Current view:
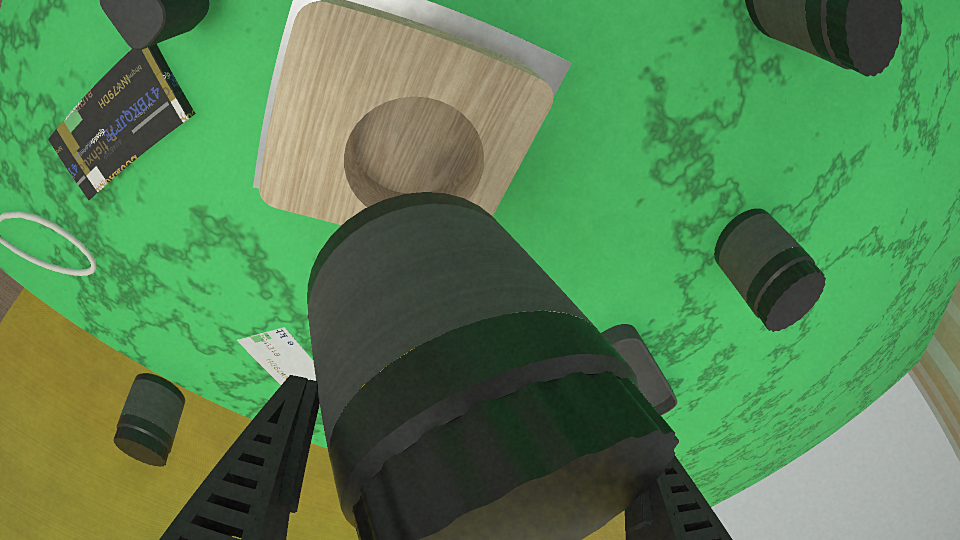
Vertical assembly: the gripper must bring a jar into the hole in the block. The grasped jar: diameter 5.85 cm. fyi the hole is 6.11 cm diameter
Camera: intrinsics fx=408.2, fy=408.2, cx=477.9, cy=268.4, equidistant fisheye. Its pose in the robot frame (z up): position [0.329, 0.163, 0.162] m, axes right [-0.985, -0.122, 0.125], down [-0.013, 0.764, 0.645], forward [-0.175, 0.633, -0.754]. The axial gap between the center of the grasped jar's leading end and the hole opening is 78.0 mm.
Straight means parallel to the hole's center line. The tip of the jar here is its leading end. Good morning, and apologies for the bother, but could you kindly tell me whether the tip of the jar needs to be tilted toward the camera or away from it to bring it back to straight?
Toward
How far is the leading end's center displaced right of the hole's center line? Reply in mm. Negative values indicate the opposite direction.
0.0
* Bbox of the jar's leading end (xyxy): [314, 196, 502, 359]
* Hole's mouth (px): x=413, y=164
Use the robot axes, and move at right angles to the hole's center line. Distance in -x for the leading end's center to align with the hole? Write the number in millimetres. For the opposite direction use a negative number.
0.0
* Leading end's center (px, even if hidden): x=413, y=288
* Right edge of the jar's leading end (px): x=502, y=273
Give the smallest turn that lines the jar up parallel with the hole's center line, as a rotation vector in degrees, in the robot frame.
[-7, 15, 0]
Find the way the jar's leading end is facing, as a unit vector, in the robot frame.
[0.25, 0.12, -0.96]
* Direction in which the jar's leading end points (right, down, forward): [-0.38, -0.53, 0.75]
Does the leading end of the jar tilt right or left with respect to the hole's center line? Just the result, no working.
Left
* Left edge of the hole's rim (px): x=343, y=164
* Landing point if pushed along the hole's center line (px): x=413, y=164
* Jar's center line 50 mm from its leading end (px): x=485, y=436
